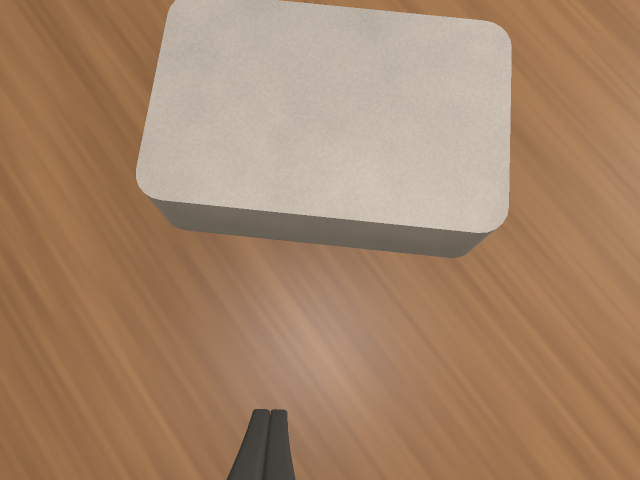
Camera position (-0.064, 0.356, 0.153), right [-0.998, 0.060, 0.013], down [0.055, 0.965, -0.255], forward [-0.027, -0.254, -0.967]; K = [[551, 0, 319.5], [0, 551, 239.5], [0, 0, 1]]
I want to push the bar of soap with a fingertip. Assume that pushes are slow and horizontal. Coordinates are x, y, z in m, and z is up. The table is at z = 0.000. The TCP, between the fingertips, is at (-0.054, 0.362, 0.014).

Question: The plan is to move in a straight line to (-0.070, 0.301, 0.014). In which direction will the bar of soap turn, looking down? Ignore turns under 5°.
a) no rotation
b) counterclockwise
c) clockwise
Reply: a

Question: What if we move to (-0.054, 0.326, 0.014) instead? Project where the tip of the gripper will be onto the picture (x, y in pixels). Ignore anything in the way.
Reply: (265, 270)

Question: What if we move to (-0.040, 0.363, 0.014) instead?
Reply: (211, 424)
